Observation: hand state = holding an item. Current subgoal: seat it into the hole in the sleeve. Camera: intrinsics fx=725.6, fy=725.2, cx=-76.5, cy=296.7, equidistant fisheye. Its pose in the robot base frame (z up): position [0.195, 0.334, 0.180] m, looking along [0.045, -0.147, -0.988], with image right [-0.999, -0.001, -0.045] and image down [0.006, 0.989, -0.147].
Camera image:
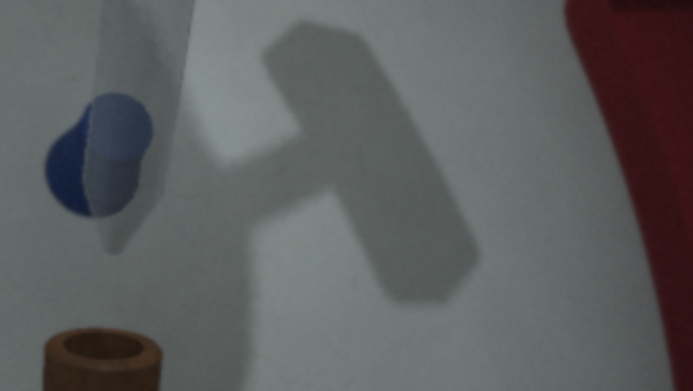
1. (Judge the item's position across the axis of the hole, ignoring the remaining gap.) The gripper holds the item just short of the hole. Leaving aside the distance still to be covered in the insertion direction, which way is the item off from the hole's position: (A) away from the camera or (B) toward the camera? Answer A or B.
A
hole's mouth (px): [103, 345]
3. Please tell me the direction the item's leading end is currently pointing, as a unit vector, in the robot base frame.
[0.05, 0.73, -0.68]
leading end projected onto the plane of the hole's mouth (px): [107, 341]
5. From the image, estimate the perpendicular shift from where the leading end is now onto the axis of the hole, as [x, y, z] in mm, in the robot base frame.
[0.7, 0.5, 1.2]
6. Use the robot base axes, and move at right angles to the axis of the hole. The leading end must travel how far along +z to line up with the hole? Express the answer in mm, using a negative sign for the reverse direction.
1.2
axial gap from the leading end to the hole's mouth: 10.8 mm
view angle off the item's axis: 61°
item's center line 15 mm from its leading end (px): [132, 123]
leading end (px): [112, 249]
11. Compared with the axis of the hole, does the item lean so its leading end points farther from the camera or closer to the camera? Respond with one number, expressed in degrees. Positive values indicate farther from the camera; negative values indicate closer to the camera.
18
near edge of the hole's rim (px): [102, 359]
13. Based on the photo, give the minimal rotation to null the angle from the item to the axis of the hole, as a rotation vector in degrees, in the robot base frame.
[19, 1, 2]
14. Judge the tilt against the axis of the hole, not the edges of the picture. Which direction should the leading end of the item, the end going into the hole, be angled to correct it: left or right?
right
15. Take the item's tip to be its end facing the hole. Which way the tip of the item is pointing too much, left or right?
It points too much to the left.
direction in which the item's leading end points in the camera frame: [-0.02, 0.82, 0.57]
